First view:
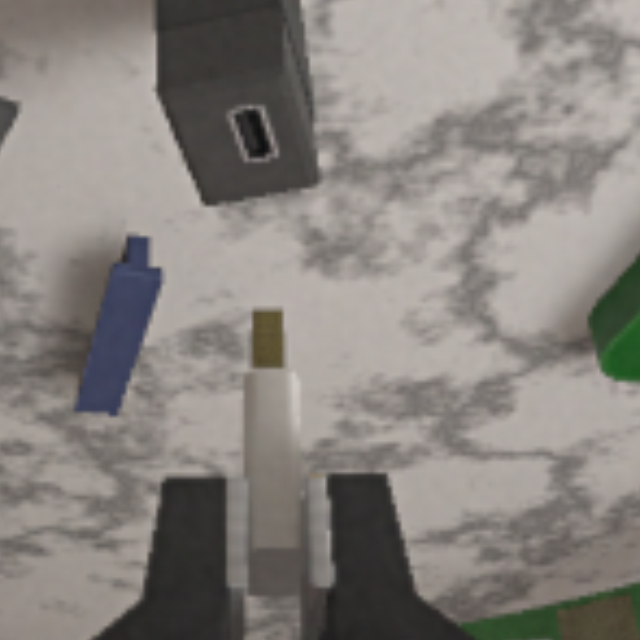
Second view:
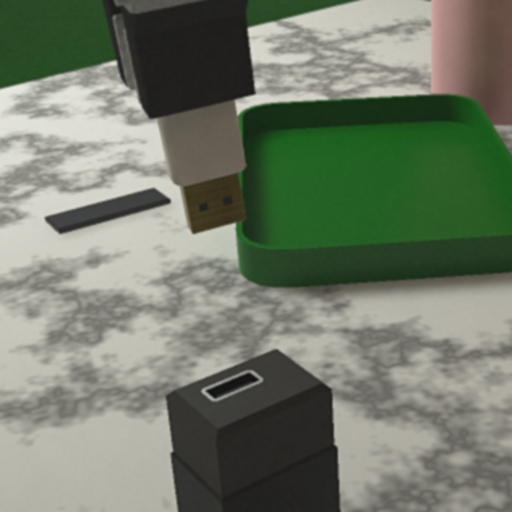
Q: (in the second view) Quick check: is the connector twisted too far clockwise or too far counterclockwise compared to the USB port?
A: clockwise
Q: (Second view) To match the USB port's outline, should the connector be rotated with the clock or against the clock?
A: against
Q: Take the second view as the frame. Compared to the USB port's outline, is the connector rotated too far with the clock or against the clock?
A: with
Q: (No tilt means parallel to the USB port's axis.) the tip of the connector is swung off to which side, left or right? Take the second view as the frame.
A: right
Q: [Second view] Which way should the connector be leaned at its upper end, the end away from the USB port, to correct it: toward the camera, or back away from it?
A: Back away from it
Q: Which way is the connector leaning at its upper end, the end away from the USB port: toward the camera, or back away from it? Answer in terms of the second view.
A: Toward the camera
